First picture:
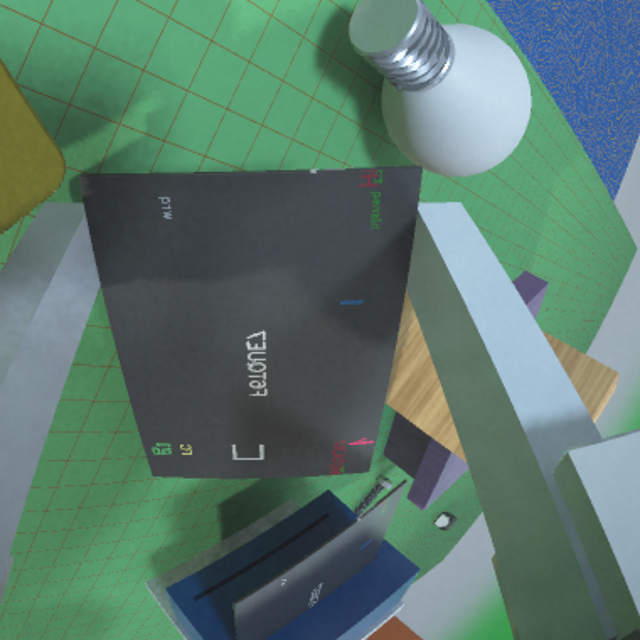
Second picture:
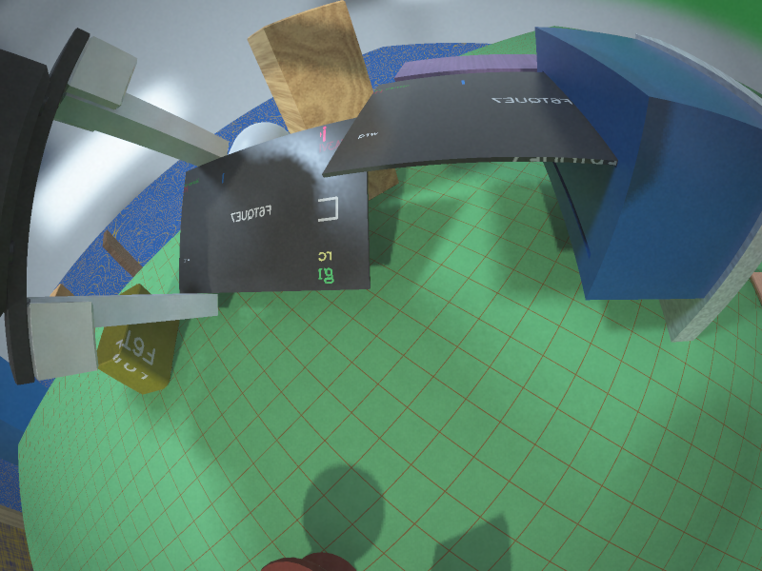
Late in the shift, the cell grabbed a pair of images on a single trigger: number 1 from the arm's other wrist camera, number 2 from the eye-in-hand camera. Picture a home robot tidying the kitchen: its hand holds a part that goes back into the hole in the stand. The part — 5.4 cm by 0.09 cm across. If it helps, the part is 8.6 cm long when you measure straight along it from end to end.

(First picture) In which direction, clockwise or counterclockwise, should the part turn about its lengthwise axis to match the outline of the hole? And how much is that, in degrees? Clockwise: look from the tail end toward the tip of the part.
37° counterclockwise
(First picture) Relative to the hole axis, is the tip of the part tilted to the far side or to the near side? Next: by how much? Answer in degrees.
1° to the far side
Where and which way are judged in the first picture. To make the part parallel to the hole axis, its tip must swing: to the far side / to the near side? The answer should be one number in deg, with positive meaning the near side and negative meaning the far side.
1
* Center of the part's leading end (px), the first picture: (260, 477)
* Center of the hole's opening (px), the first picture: (265, 557)
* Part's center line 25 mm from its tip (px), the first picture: (258, 420)
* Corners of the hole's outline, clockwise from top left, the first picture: (194, 596), (326, 513), (329, 516), (197, 600)
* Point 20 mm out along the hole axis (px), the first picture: (266, 532)
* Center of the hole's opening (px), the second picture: (562, 181)
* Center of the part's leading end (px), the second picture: (368, 195)
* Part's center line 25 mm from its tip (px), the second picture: (294, 206)
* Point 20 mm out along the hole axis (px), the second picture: (492, 181)
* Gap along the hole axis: 55.1 mm
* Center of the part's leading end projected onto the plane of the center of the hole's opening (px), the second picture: (564, 188)
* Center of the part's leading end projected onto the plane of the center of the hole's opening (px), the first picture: (258, 559)
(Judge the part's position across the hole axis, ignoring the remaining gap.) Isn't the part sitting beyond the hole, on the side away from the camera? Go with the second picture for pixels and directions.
No
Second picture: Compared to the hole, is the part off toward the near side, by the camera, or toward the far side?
Toward the near side, 1.4 mm.
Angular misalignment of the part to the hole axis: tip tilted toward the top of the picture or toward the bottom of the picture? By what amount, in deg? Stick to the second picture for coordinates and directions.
1° up
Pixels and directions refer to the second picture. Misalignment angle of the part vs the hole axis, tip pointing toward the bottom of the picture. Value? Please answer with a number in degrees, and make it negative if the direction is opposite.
-1
